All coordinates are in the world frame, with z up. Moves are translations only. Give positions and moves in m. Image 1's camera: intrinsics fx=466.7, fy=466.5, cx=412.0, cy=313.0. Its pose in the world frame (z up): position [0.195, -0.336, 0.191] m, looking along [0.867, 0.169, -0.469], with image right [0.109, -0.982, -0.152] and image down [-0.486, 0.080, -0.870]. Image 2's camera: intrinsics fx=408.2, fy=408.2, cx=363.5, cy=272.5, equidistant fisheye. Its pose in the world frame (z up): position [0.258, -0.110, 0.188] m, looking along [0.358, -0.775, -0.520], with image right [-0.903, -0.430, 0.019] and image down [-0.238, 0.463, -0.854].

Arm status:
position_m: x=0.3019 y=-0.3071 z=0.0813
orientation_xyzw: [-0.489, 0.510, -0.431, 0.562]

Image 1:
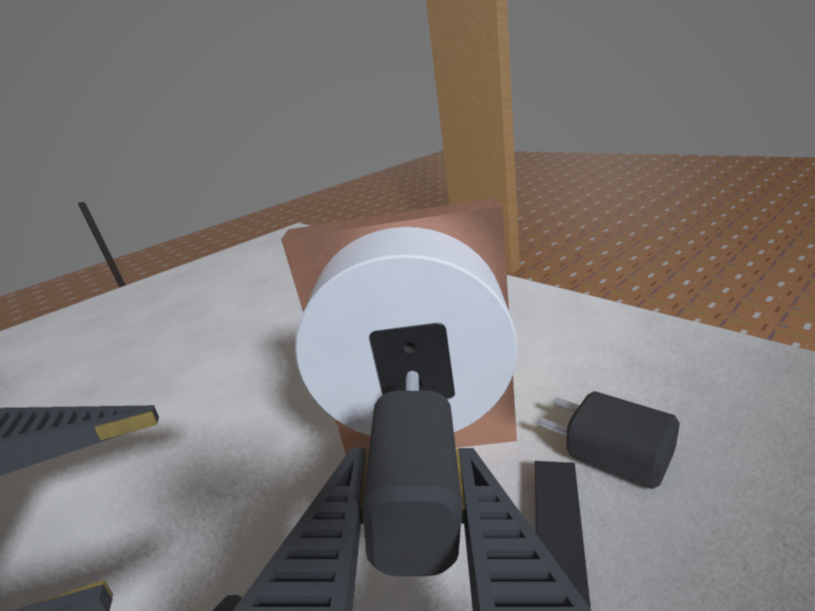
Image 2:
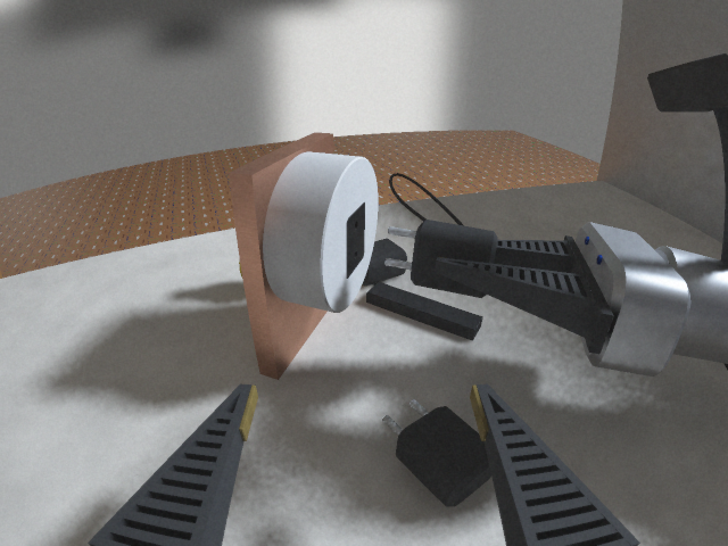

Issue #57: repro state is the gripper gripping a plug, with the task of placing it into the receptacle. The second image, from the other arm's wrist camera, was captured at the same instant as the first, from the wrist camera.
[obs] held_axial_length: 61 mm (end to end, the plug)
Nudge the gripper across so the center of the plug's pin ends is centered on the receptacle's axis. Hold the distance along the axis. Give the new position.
x=0.3019 y=-0.3074 z=0.0812
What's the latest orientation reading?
[-0.489, 0.510, -0.431, 0.562]
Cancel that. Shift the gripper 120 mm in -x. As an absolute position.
x=0.1819 y=-0.3071 z=0.0813
